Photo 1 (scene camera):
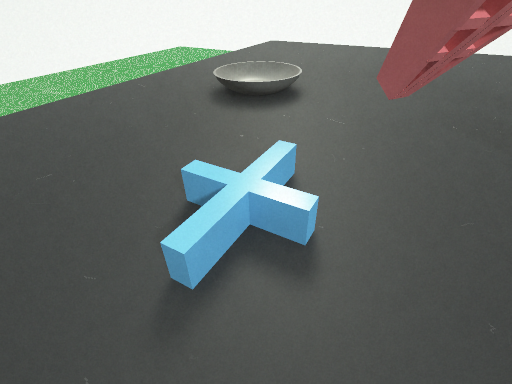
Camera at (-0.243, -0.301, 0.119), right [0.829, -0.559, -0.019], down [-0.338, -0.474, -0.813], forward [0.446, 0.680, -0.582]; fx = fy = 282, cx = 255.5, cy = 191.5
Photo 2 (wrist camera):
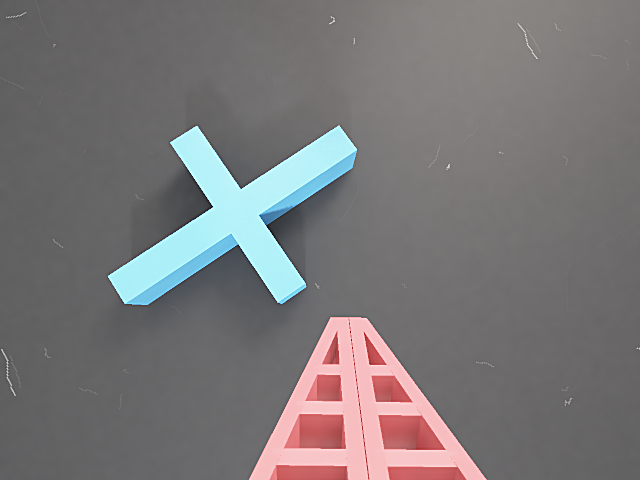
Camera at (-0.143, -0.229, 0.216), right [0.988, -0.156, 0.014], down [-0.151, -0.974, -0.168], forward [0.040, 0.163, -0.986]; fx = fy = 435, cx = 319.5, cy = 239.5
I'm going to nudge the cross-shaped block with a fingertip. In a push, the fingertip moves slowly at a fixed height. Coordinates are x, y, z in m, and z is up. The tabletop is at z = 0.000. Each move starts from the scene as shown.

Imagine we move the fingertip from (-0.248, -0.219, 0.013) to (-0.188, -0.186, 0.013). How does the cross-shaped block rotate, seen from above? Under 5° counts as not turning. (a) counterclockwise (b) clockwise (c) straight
c

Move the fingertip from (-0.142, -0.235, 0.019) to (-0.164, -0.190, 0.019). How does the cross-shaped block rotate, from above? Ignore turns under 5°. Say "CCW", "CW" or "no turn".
no turn

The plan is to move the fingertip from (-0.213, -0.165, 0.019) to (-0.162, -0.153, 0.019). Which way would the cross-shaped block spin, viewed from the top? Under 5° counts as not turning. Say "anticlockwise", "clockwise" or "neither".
clockwise

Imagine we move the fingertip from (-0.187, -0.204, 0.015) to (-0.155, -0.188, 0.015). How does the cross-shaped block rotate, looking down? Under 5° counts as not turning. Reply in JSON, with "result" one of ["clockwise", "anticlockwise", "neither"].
{"result": "anticlockwise"}

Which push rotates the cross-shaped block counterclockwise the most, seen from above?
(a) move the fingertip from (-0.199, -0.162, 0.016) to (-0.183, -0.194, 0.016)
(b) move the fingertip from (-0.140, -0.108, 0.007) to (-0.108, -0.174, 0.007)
(a)

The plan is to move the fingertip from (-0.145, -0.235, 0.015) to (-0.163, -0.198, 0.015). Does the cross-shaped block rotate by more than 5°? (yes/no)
no

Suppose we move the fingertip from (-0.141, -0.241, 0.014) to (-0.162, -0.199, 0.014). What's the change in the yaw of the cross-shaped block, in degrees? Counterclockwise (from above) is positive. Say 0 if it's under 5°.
0
